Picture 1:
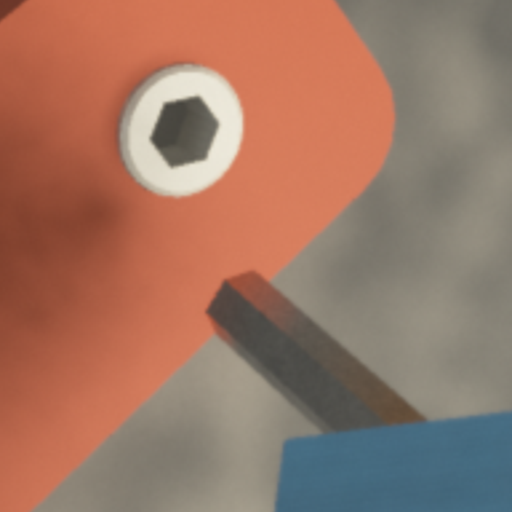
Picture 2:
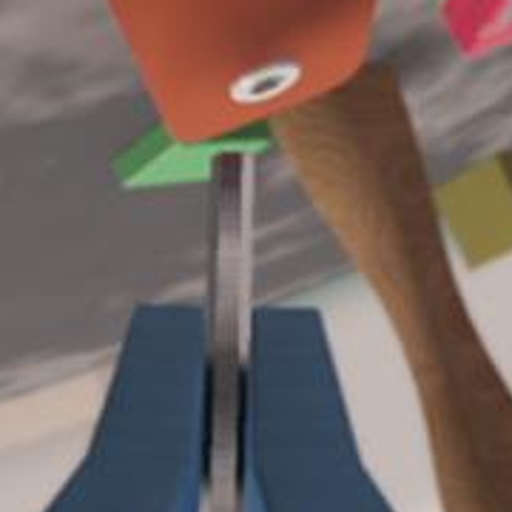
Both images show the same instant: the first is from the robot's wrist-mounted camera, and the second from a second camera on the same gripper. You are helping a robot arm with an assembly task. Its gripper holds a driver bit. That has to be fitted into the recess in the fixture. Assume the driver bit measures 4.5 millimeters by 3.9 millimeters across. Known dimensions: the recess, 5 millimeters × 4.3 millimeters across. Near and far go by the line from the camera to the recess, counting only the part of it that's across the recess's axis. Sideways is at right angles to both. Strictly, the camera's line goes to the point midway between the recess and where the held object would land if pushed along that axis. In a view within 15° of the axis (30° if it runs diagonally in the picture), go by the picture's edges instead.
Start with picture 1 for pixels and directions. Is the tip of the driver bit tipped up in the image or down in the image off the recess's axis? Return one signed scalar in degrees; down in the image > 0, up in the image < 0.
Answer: -9
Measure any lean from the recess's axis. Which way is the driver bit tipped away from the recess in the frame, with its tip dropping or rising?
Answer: rising
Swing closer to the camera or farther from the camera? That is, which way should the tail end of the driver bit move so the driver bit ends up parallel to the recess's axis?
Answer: closer
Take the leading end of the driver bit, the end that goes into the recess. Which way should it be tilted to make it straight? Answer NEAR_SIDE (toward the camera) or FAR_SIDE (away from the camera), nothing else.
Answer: FAR_SIDE
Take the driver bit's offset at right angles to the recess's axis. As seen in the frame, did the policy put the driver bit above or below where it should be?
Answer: Below
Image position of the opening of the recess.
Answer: (185, 131)
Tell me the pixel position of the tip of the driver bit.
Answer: (232, 299)
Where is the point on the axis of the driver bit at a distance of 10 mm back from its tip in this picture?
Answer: (333, 390)
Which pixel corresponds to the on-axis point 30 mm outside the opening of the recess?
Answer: (415, 235)
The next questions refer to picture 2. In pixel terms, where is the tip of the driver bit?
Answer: (231, 154)
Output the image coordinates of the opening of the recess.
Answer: (268, 84)
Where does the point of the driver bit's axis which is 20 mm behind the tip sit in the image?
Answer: (227, 348)
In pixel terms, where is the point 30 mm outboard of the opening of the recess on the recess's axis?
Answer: (374, 329)
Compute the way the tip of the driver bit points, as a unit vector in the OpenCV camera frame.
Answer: [0.03, -0.95, 0.30]
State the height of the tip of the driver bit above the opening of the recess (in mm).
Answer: 7.6
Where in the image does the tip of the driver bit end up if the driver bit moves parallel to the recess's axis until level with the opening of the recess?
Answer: (205, 91)
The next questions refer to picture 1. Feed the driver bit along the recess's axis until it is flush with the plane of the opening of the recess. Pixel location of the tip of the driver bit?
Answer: (184, 269)
